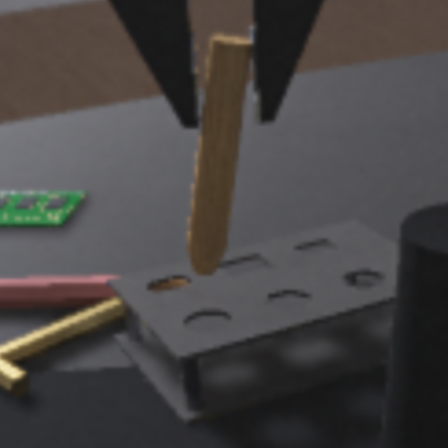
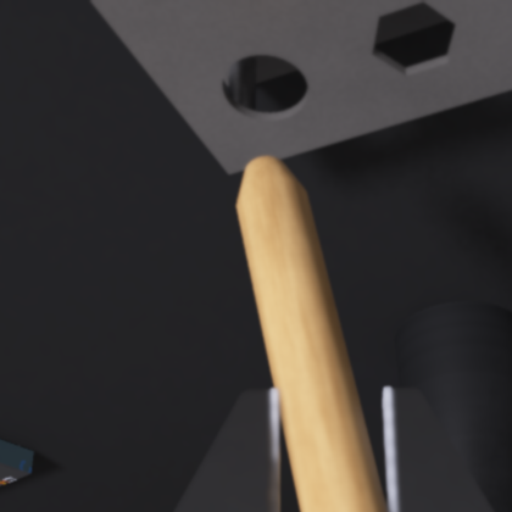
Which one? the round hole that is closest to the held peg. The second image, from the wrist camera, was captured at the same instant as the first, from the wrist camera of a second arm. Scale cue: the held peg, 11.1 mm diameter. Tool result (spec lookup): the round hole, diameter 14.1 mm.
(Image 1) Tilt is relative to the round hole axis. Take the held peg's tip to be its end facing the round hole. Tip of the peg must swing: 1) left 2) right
2
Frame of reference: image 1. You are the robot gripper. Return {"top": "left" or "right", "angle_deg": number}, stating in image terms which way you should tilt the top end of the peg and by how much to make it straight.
{"top": "left", "angle_deg": 11}
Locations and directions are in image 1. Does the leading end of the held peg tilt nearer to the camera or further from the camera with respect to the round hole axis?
nearer
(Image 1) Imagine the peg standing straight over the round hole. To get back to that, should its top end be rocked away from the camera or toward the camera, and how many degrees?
Toward the camera, 2 degrees.
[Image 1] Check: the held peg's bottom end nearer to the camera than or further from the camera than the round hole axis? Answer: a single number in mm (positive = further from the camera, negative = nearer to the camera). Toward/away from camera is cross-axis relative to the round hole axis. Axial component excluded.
-1
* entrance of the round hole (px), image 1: (207, 321)
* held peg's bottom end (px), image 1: (203, 271)
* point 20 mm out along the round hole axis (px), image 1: (202, 257)
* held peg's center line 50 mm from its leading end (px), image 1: (224, 96)
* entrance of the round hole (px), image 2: (265, 89)
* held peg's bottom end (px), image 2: (265, 171)
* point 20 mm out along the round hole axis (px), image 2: (264, 185)
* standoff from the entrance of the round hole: 16 mm
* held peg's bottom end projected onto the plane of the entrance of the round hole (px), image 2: (266, 94)
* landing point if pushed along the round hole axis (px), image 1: (208, 322)
